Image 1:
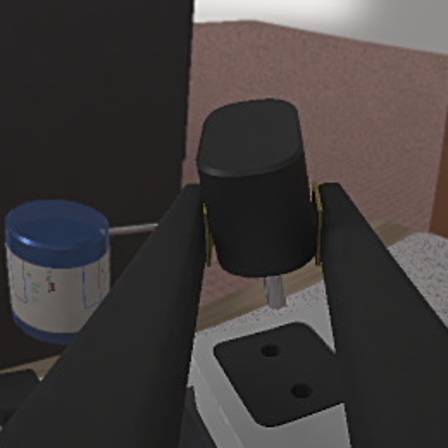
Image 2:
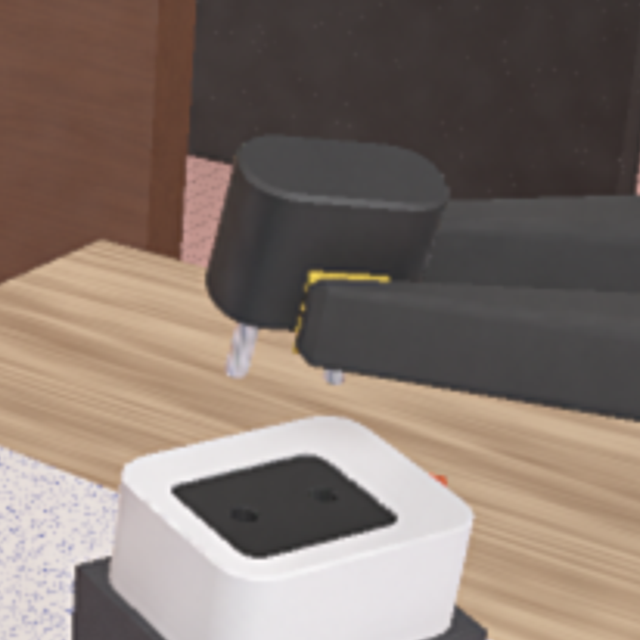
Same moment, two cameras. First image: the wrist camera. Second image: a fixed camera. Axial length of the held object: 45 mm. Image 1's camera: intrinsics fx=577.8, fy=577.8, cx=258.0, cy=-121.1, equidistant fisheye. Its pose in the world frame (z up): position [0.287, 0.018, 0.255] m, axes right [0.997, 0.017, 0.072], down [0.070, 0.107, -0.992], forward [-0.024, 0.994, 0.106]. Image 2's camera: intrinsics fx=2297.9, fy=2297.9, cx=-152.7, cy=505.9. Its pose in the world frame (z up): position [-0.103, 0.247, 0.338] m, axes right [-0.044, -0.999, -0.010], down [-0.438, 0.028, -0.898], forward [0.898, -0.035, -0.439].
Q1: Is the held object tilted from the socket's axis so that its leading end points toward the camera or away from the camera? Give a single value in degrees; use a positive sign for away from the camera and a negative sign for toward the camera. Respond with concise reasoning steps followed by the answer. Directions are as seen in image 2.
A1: If it were straight, the held object would be seen about 62° from end-on
It's seen about 58° from end-on
Its back end leans 62 - 58 = 4° toward the camera, so its leading end points away from the camera
Final answer: 4
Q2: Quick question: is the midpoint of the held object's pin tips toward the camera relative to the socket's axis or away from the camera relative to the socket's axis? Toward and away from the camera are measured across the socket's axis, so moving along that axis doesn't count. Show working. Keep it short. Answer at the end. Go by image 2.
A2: Image 2: leading end at (284,376), socket at (283,503)
Image 1: leading end at (276,281), socket at (285,369)
Let g be the gap along the axis, d the offset away from image 2's camera, and s the offset to the right in image 2
s ≈ -3.8 mm
In image 2 it looks 23.8 mm out along the axis: 0.86 g + 0.51 d = 23.8
In image 1 it looks -1.8 mm across the axis (right is positive): 0.96 d - 0.27 s = -1.8
Solving: g = 29.4 mm, d = -2.9 mm
Final answer: toward
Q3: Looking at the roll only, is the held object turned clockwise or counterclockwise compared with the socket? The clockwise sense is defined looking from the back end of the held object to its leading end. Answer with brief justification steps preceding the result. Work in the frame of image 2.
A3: Across its leading end, its midline runs from (224,372) to (343,380)
Matched to the socket, that would run from (233,386) to (333,366)
So it's rolled about 23° clockwise
Final answer: clockwise
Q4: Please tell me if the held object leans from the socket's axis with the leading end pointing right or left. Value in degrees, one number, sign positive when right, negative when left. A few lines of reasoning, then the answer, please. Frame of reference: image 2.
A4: Leading end at (284,376)
30 mm back along its center line: (323,241)
If it were straight, that would be at (307,232)
The difference has a component of 16.9 px right
At about 5.59 px/mm, that's 16.9 / 5.59 = 3.0 mm
Its back end leans asin(3.0 / 30) = 6° that way, so its leading end points left
Final answer: -6
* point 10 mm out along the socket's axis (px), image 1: (285,345)
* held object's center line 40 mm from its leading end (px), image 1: (252,149)
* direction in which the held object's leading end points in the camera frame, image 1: [0.14, 0.99, 0.01]
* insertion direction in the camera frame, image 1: [0.03, 1.00, -0.06]
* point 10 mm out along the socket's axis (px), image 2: (290,460)
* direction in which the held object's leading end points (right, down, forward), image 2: [-0.12, 0.78, 0.61]
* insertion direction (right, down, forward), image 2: [-0.04, 0.85, 0.53]
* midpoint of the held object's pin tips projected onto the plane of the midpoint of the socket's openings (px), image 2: (262,508)
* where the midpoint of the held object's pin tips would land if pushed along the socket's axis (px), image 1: (278,359)
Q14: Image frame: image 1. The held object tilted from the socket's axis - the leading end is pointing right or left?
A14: right
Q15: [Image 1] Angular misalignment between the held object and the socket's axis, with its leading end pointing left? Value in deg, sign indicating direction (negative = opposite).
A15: -6
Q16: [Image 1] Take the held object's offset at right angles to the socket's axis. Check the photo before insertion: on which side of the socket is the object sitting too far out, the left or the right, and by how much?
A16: The left, 1.8 mm
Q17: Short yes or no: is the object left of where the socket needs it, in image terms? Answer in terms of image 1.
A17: Yes
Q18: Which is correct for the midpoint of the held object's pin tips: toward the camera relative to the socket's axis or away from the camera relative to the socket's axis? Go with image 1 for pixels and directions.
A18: away
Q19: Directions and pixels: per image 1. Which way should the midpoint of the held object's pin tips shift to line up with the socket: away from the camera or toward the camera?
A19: toward
